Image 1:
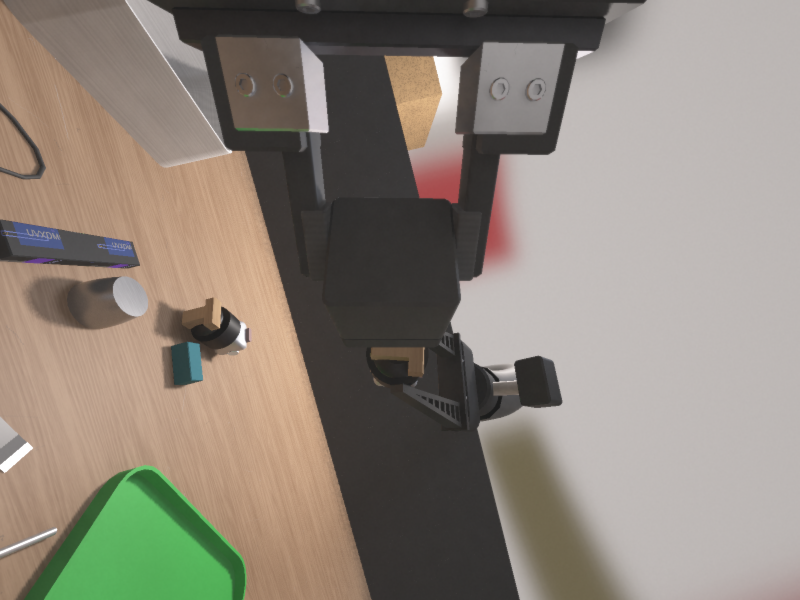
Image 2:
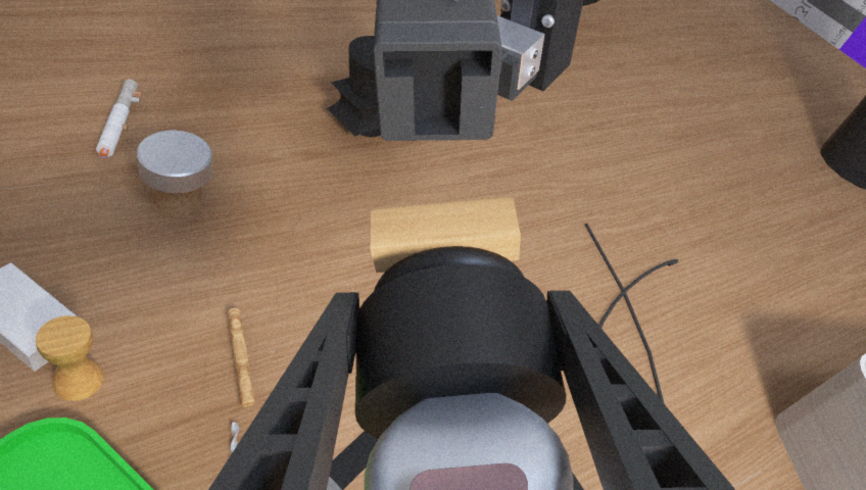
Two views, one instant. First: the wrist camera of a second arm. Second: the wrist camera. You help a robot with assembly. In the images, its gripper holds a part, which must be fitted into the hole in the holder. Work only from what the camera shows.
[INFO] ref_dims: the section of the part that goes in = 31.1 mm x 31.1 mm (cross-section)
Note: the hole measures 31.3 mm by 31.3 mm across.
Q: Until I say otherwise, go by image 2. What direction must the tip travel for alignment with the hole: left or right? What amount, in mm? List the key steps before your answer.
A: Tip at [445, 243], hole at [437, 95]
Gap along the axis ≈ 60.5 mm
Pushed straight in, it lands at [438, 85]
Its miss has a component of 1.7 px right
Scale that way ≈ 3.31 px/mm
Offset = 1.7 / 3.31 = 0.5 mm
Final answer: 0.5 mm left
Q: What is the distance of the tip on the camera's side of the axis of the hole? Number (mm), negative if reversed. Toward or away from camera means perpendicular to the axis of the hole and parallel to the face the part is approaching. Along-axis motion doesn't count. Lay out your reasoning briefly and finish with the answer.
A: Image 2: tip at [445, 243], hole at [437, 95]
Image 1: tip at [398, 345], hole at [391, 303]
Let g be the gap along the axis, d the offset away from image 2's camera, and s the offset to the right in image 2
s ≈ 0.5 mm
In image 2 it looks 34.4 mm out along the axis: 0.61 g + 0.79 d = 34.4
In image 1 it looks 3.6 mm across the axis (right is positive): -1.0 d + 0.04 s = 3.6
Solving: g = 61.0 mm, d = -3.6 mm
Final answer: +3.6
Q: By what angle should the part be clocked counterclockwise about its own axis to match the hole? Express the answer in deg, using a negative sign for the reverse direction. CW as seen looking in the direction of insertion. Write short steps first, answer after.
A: Across its tip, its midline runs from [383, 249] to [507, 238]
Matched to the hole, that would run from [383, 246] to [506, 241]
So it's rolled about 4° counterclockwise
Final answer: -4
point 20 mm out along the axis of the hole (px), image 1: [391, 321]
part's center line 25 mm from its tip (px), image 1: [397, 354]
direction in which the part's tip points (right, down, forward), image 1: [0.02, -0.37, -0.93]
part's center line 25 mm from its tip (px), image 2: [453, 335]
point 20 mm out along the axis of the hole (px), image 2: [439, 140]
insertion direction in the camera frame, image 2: [-0.03, -0.78, 0.62]
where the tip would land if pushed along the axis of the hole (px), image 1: [400, 302]
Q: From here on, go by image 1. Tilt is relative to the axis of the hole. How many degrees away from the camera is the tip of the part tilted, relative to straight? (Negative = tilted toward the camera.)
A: -2°
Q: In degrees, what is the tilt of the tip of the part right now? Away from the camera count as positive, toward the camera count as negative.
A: -2°
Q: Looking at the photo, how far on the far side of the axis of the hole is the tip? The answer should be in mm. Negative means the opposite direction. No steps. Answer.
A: +0.5
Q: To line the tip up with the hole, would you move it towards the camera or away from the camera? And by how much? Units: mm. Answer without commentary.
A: 0.5 mm towards
